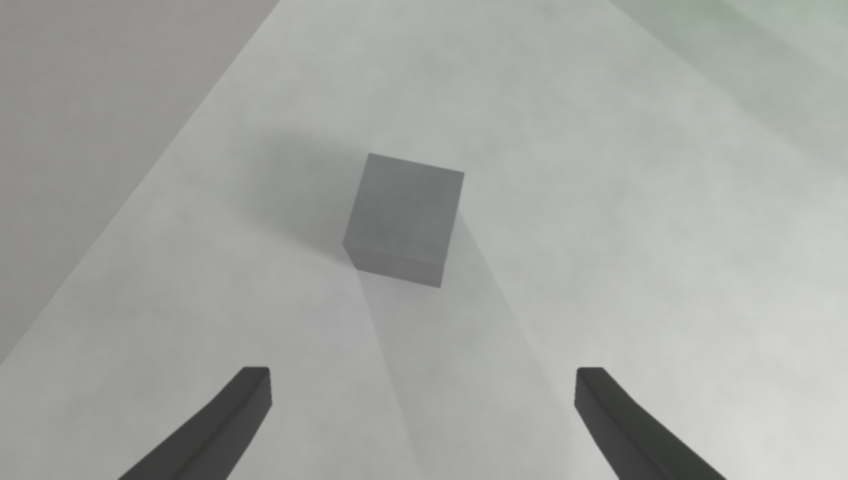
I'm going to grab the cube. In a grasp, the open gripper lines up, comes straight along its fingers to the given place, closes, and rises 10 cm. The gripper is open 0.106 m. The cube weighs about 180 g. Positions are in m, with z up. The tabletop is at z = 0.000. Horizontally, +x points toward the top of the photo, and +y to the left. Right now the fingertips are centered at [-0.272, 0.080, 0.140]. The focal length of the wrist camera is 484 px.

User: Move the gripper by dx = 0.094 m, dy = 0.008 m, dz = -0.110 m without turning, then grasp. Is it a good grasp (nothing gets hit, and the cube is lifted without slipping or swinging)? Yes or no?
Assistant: Yes

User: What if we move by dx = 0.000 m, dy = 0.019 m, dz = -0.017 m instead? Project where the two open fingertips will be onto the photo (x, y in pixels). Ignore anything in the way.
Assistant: [234, 388] and [511, 388]

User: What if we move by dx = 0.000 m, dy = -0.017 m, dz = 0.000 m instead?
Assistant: [319, 387] and [623, 387]

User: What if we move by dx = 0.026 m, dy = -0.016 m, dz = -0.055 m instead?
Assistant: [345, 332] and [569, 332]

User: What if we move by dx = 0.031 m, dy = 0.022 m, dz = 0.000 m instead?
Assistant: [219, 300] and [507, 301]

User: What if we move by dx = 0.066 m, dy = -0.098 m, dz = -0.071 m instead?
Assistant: [509, 259] and [709, 259]

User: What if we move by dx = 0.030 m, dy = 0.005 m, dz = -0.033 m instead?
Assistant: [288, 316] and [533, 317]

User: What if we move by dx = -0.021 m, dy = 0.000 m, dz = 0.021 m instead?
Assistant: [241, 460] and [601, 461]

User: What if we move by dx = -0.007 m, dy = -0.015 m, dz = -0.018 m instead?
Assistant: [323, 406] and [603, 406]
